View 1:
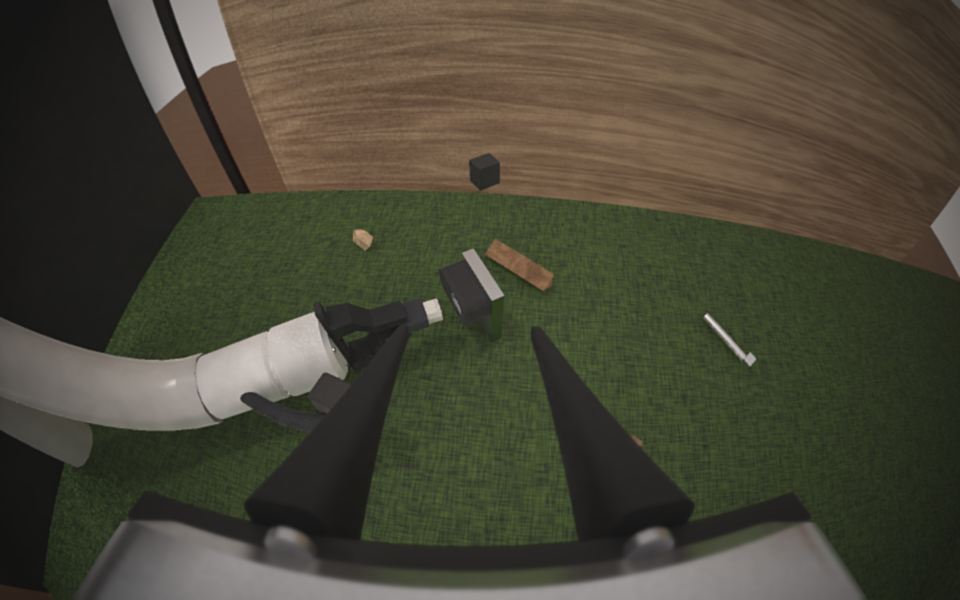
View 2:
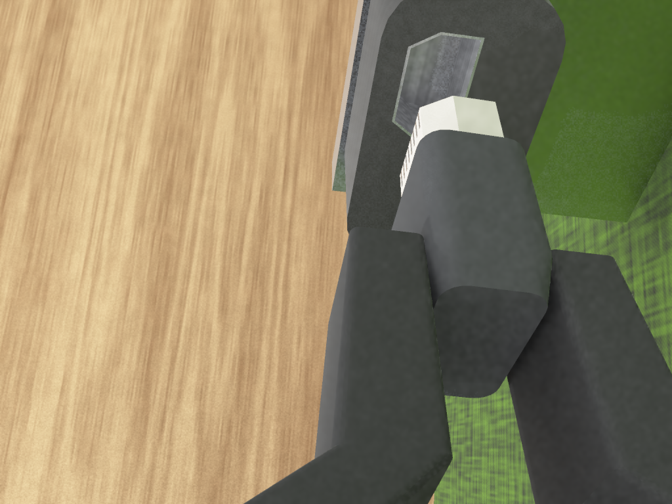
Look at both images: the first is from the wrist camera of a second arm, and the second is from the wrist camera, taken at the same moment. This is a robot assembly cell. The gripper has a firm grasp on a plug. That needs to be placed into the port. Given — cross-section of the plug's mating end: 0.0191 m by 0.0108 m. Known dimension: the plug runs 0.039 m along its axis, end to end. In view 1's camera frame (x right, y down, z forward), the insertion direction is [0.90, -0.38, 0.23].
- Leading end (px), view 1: [439, 307]
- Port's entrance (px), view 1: [456, 302]
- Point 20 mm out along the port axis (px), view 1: [435, 311]
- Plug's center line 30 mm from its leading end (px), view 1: [407, 317]
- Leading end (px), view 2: [442, 146]
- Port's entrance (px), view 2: [434, 89]
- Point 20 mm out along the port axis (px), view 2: [449, 152]
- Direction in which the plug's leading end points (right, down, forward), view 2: [0.02, -0.73, 0.69]
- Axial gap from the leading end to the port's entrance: 15.4 mm
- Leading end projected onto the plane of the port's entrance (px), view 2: [431, 99]
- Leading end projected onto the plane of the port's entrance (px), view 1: [455, 301]
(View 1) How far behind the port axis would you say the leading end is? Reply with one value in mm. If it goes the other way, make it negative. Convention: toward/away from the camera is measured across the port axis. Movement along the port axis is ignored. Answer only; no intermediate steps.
1.0
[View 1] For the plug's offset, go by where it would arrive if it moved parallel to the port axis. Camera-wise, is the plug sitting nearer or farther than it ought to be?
farther
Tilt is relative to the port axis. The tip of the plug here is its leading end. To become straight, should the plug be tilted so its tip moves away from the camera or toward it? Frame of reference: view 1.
It should be tilted so its tip moves away from the camera.
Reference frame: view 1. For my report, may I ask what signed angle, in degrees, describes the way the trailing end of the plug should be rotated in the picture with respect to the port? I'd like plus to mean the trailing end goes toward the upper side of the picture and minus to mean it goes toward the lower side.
-5.7°
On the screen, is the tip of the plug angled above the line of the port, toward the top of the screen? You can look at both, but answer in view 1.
No
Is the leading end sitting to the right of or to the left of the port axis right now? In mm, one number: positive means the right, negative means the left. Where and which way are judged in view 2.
-0.9
